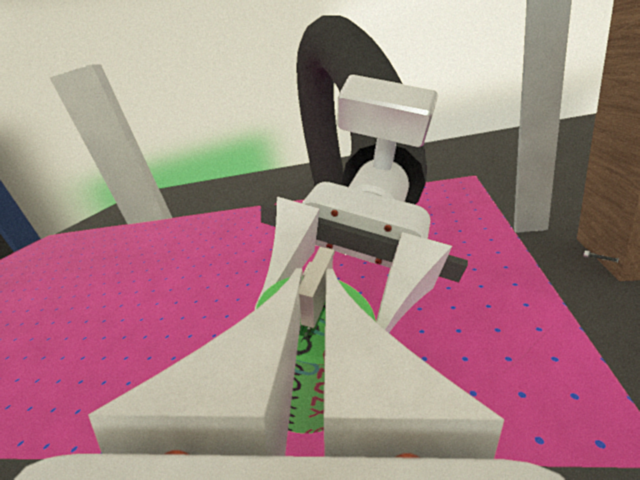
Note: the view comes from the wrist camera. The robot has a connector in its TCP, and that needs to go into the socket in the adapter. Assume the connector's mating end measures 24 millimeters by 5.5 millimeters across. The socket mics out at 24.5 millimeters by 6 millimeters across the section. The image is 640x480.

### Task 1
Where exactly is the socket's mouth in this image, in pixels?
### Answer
x=314, y=315
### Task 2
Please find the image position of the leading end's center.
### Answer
x=317, y=303
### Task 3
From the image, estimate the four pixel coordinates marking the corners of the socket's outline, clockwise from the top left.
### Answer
x=317, y=295, x=329, y=300, x=310, y=339, x=296, y=333
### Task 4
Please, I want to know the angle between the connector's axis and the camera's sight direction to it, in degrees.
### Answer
39
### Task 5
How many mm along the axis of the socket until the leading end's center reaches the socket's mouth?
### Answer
5.6 mm
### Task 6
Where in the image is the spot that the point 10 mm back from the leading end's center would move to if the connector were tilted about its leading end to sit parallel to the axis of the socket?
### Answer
x=321, y=284
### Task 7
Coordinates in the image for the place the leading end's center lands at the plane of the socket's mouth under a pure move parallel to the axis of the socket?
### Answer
x=315, y=312
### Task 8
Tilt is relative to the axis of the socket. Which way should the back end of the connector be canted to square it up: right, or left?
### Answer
It should be canted right.
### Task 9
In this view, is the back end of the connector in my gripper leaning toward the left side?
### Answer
Yes
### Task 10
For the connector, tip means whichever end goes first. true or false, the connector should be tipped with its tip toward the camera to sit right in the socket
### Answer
true
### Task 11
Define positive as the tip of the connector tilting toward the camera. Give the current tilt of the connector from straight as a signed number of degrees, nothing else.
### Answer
-9
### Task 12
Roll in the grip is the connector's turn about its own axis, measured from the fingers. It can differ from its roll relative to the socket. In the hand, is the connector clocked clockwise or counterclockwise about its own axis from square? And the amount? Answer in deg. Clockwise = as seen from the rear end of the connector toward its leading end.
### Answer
18° clockwise
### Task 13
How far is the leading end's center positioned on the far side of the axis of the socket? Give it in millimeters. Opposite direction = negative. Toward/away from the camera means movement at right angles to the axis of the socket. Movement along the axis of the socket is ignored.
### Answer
1.8
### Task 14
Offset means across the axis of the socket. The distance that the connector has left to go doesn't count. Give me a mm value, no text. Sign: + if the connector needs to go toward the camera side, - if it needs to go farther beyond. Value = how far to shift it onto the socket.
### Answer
1.8
